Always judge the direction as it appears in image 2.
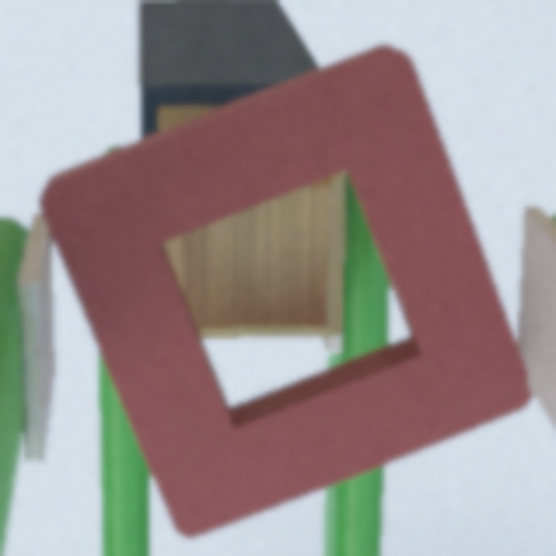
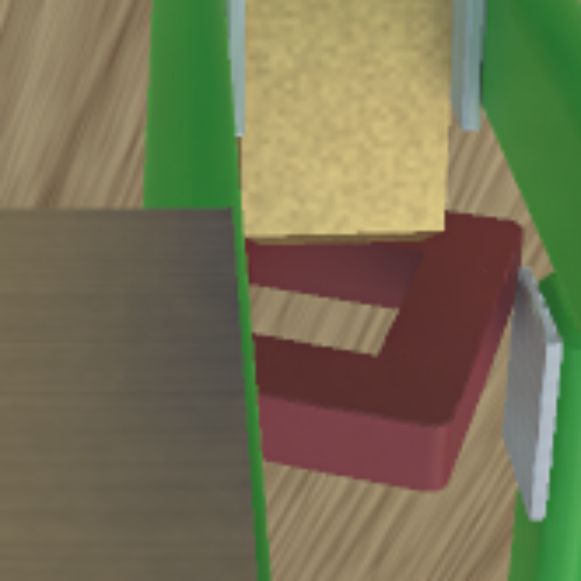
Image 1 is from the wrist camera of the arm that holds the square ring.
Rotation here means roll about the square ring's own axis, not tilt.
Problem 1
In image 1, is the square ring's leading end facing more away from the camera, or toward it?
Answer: Away
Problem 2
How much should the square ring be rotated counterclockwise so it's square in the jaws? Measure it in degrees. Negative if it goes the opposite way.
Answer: 21
